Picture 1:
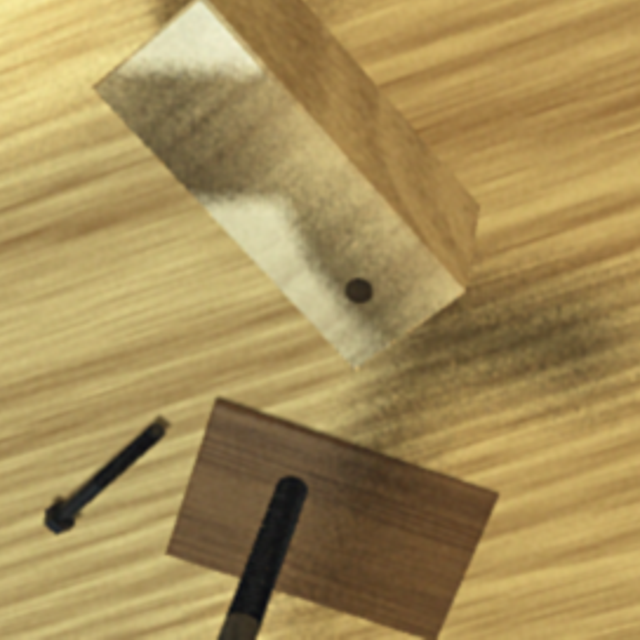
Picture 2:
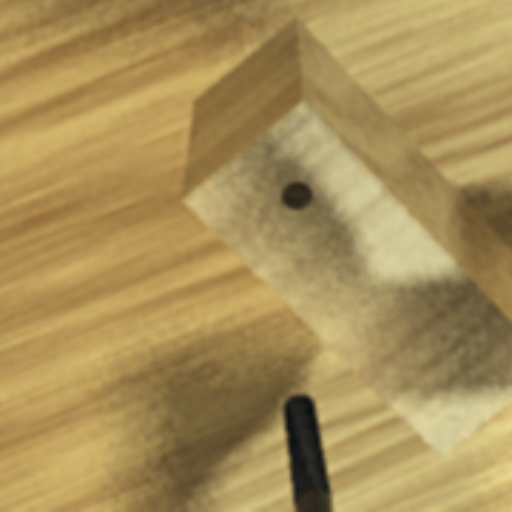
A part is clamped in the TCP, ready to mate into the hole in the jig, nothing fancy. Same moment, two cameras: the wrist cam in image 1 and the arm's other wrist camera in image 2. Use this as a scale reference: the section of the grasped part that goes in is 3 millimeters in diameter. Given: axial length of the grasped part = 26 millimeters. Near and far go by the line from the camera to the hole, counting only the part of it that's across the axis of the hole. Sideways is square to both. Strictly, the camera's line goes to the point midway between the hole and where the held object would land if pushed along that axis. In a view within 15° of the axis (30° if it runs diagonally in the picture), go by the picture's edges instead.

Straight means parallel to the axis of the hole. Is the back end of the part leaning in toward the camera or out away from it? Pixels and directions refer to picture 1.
away

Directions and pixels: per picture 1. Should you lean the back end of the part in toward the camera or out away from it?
toward

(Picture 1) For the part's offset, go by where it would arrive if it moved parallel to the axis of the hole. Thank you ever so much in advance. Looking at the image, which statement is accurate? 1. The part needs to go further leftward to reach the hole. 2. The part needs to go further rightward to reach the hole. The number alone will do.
1
